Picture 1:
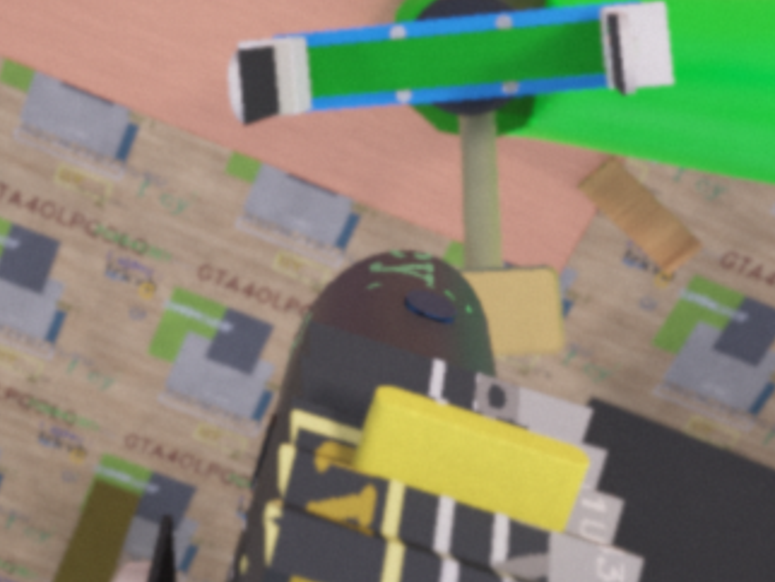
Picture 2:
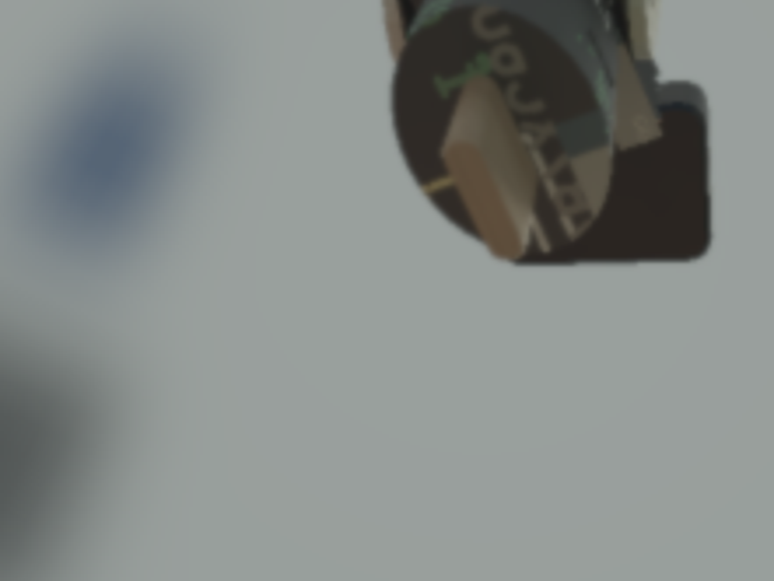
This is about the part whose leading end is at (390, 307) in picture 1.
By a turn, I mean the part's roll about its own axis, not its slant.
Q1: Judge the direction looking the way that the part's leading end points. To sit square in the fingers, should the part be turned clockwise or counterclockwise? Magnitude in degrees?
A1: Counterclockwise, 17.4°
